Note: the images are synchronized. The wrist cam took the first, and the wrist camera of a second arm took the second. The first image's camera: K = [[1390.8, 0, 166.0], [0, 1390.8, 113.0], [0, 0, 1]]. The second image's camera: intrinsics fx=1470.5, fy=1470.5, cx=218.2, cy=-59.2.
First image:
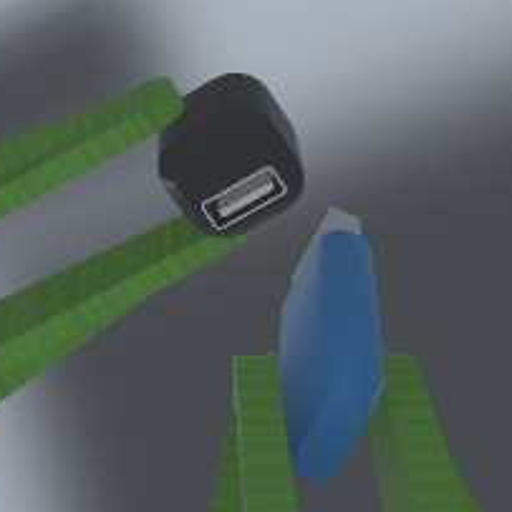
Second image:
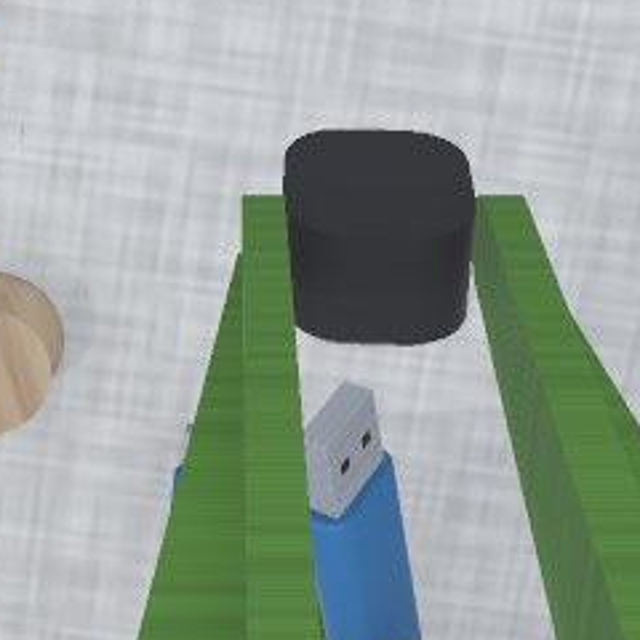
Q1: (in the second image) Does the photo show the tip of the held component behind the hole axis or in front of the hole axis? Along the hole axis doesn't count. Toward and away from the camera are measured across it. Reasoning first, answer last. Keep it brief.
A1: The second image: tip at (335,413), hole at (338,297)
The first image: tip at (325,248), hole at (243,198)
Let g be the gap along the axis, d the offset away from the second image's camera, and s the offset to the right in the second image
s ≈ 0.1 mm
In the second image it looks 14.5 mm out along the axis: 0.78 g - 0.62 d = 14.5
In the first image it looks 10.4 mm across the axis (right is positive): 0.88 d - 0.48 s = 10.4
Solving: g = 28.0 mm, d = 11.9 mm
So: Behind
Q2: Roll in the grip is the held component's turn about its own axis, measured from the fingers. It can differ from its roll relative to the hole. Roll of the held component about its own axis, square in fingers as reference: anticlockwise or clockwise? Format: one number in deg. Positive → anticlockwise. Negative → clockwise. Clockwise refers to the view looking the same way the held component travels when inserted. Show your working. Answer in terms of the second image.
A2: Across its tip, its midline runs from (320,408) to (349,418)
Square in the fingers, that would run from (325,403) to (344,422)
So it's rolled about 25° clockwise
So: -25
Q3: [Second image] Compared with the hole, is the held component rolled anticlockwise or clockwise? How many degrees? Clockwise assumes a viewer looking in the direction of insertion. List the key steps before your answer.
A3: Across its tip, its midline runs from (320,408) to (349,418)
Matched to the hole, that would run from (317,414) to (352,411)
So it's rolled about 32° anticlockwise
So: Anticlockwise, 32°
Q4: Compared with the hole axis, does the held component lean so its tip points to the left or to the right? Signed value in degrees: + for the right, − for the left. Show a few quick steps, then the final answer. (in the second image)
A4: Tip at (335,413)
30 mm back along its center line: (365,582)
If it were straight, that would be at (327,581)
The difference has a component of 37.7 px to the right
At about 7.32 px/mm, that's 37.7 / 7.32 = 5.2 mm
Its back end leans asin(5.2 / 30) = 10° that way, so its tip points to the left
So: -10
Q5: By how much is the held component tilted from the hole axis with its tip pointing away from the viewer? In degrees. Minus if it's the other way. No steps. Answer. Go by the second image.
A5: 0
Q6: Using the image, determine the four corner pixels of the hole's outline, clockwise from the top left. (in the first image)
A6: (202,205), (269,167), (285,190), (218,228)
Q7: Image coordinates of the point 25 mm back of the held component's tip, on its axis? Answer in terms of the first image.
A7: (327,325)
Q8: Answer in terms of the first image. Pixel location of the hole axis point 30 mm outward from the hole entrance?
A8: (254,299)
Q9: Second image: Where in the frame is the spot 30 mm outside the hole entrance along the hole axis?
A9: (330,494)
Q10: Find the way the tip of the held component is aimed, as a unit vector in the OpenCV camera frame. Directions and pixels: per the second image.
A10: [-0.17, -0.90, -0.40]
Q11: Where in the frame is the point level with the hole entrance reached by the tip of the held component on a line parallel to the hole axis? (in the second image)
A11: (342,234)
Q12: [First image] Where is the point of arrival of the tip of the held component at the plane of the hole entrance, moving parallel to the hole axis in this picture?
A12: (306,158)
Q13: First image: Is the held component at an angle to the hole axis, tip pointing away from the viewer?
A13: Yes
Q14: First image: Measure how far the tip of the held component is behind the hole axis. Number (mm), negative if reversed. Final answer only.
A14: -5.3
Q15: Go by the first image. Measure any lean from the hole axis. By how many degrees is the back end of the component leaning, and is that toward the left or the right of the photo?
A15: 4°, toward the left.
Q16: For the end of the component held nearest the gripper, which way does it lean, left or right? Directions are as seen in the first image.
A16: left
